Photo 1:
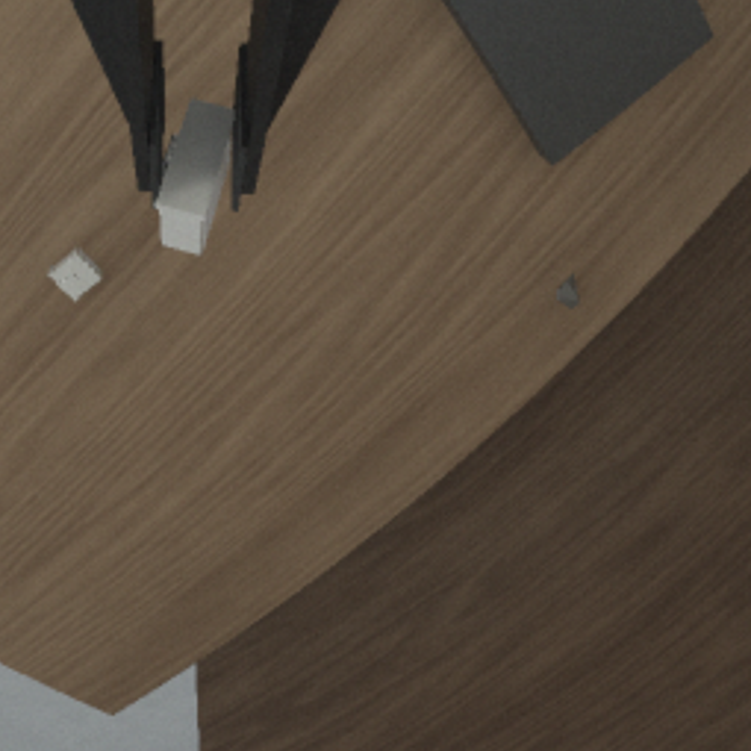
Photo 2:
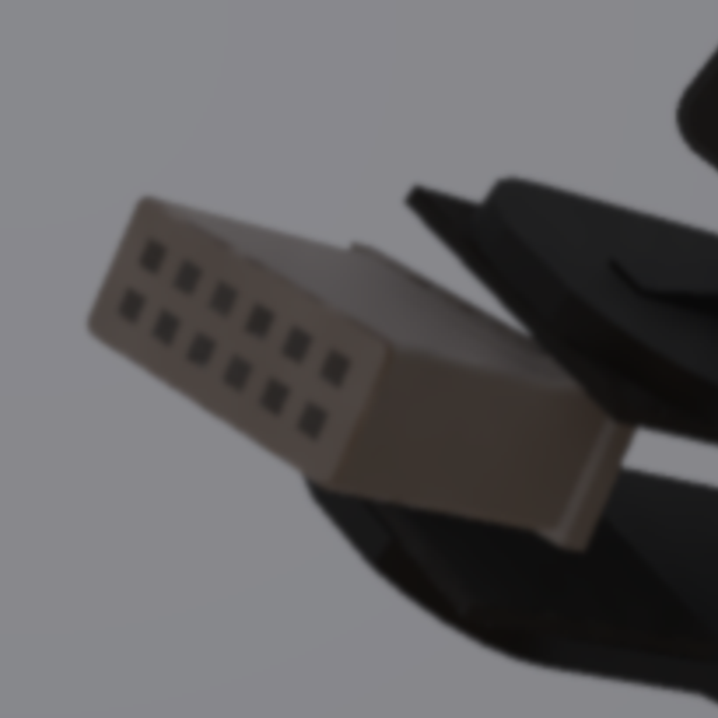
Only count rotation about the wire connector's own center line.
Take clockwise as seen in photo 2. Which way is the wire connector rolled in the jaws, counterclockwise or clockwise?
counterclockwise
